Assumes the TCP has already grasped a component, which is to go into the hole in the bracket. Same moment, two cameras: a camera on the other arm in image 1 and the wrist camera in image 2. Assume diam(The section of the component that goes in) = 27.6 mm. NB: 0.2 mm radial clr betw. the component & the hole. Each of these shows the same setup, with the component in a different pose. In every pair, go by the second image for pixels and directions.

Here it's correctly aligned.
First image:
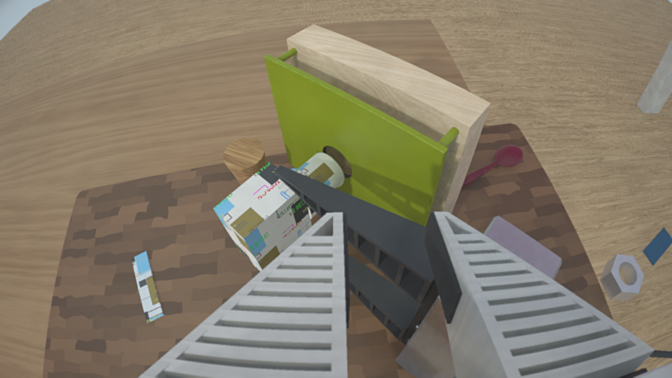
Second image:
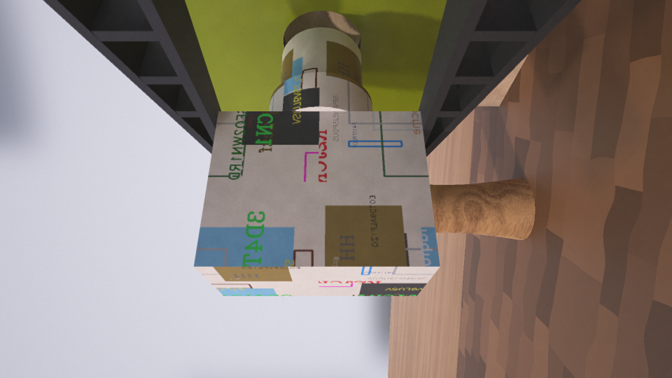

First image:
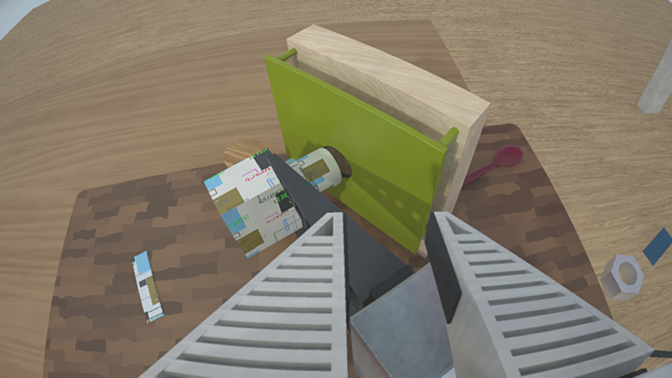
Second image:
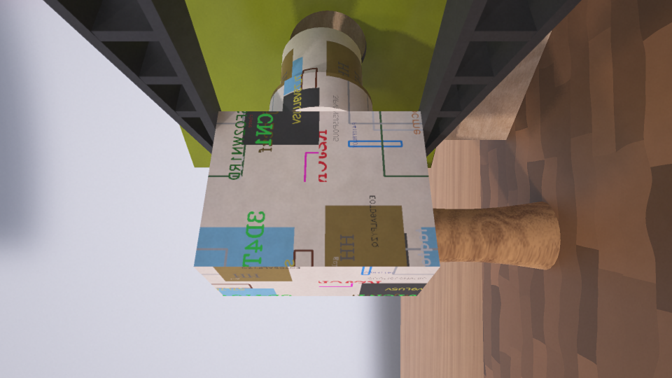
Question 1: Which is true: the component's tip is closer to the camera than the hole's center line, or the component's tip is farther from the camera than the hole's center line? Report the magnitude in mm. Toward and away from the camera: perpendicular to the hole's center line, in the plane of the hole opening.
farther, 0.1 mm
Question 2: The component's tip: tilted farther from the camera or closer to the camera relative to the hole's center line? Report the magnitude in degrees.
closer, 14.3°
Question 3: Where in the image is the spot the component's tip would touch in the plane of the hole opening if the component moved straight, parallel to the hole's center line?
[322, 49]

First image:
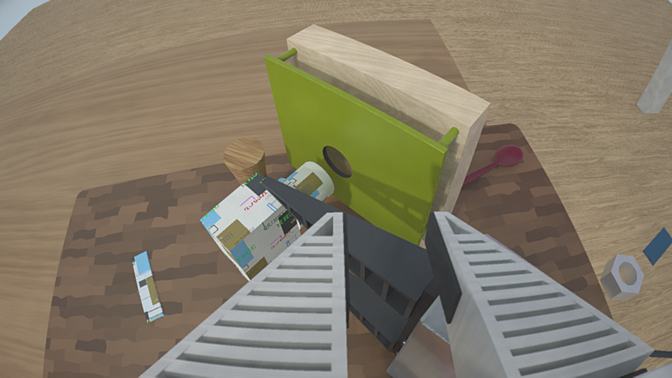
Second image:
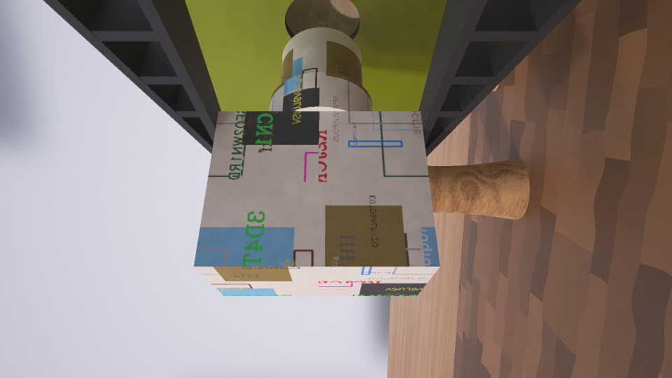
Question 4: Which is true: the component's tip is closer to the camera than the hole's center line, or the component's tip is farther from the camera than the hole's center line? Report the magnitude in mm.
0.0 mm
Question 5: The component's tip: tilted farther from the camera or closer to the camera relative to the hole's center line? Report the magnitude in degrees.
0.0°
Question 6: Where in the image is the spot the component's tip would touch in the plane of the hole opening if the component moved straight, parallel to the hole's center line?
[322, 23]

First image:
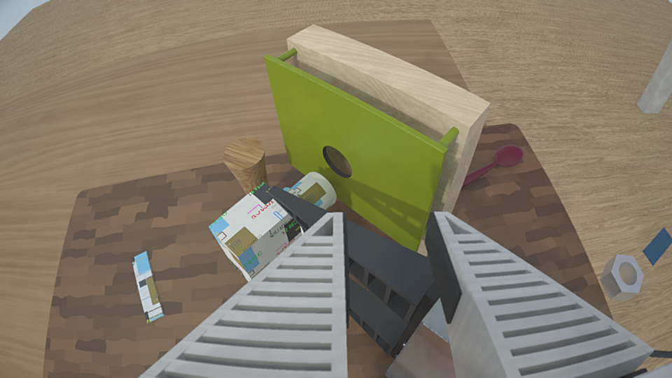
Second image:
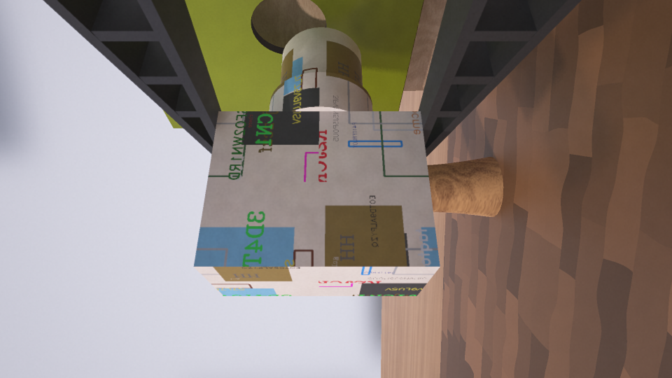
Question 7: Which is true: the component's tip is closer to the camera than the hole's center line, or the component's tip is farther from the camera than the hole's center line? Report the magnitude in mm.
closer, 1.1 mm
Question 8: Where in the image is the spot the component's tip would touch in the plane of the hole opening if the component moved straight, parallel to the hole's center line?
[321, 25]

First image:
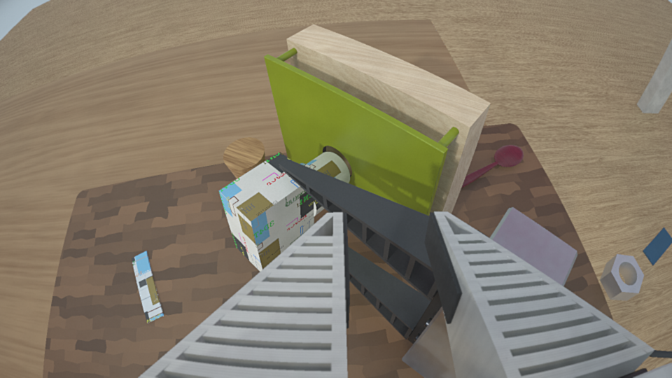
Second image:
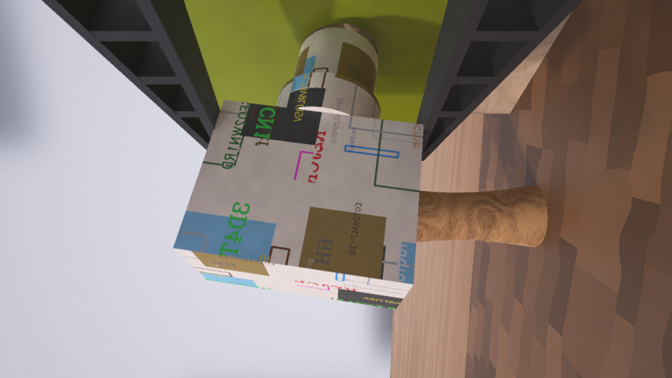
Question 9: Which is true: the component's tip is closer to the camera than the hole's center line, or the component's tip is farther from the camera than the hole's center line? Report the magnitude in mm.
closer, 3.4 mm
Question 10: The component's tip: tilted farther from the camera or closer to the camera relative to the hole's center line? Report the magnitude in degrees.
closer, 0.3°
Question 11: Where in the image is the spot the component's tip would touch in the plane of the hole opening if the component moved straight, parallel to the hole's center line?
[339, 47]

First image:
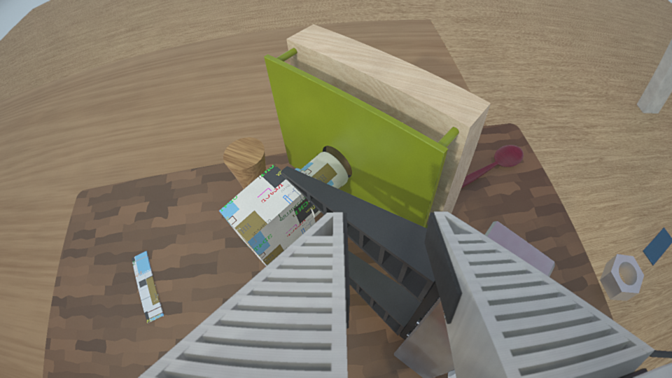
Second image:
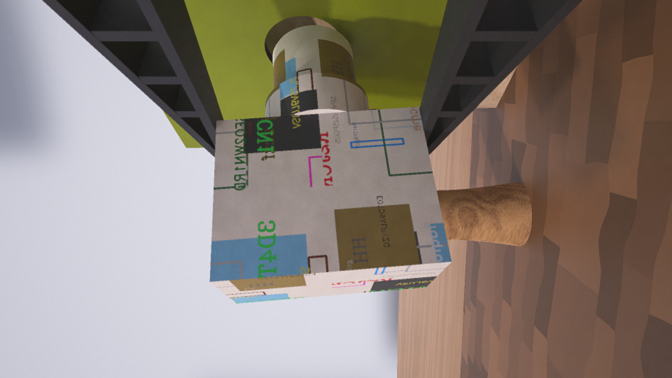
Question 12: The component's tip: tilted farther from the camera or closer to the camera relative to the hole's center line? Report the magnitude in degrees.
closer, 2.1°
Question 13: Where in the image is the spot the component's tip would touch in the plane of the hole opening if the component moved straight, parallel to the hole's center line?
[312, 49]
